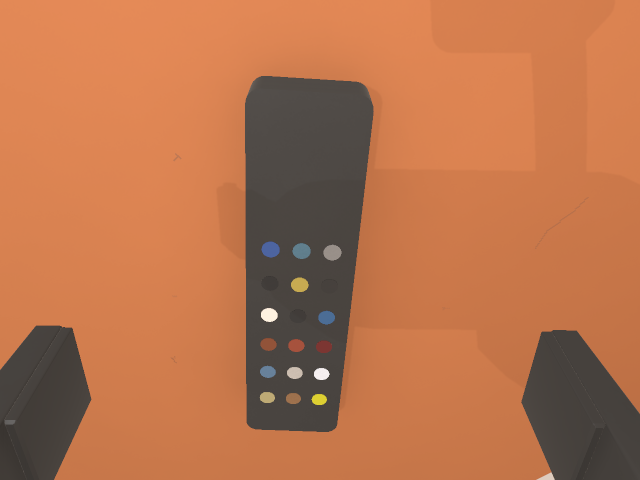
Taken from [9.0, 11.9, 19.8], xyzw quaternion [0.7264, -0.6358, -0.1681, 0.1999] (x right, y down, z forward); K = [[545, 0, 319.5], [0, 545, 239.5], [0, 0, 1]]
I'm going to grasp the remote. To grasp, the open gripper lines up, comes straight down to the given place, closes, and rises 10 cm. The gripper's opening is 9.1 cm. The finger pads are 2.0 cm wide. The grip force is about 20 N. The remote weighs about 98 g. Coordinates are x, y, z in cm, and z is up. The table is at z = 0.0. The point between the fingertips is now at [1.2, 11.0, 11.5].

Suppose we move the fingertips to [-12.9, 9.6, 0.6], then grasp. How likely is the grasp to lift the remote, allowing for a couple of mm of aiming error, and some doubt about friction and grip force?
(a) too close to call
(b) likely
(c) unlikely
c

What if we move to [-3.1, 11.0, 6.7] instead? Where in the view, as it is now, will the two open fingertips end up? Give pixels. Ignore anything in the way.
[150, 358] and [434, 360]
